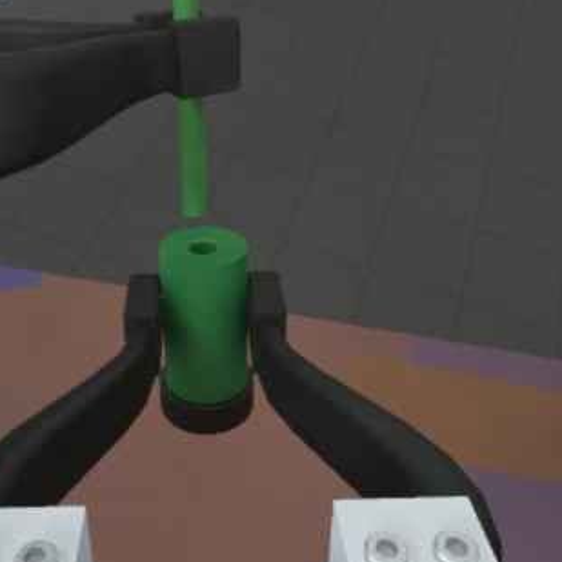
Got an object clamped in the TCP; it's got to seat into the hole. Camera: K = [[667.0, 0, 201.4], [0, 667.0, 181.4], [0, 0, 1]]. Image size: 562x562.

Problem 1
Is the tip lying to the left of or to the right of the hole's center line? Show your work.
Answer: Tip at (195, 214), hole at (203, 246)
Gap along the axis ≈ 1.0 mm
Pushed straight in, it lands at (195, 218)
Its miss has a component of 6.8 px left
Scale that way ≈ 4.53 px/mm
Offset = 6.8 / 4.53 = 1.5 mm
Answer: Left
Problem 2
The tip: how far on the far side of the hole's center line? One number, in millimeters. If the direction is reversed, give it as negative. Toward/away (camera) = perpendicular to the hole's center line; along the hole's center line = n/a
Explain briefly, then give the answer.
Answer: Tip at (195, 214), hole at (203, 246)
Gap along the axis ≈ 1.0 mm
Pushed straight in, it lands at (195, 218)
Its miss has a component of 27.6 px to the far side
Scale that way ≈ 2.01 px/mm
Offset = 27.6 / 2.01 = 13.7 mm
Answer: +13.7
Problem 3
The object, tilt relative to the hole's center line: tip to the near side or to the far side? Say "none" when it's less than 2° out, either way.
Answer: Near side
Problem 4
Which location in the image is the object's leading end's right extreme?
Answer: (207, 214)
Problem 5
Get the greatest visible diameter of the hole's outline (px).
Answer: 29 px
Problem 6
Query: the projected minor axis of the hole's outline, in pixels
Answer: 13 px
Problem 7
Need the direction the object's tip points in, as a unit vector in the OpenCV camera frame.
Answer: [0.04, 1.00, 0.08]
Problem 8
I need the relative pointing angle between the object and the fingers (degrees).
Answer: 98°
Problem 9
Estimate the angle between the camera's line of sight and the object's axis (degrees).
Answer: 83°
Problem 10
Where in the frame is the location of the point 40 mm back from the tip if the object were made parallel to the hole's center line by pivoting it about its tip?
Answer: (190, 39)
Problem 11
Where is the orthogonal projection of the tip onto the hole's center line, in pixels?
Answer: (203, 241)
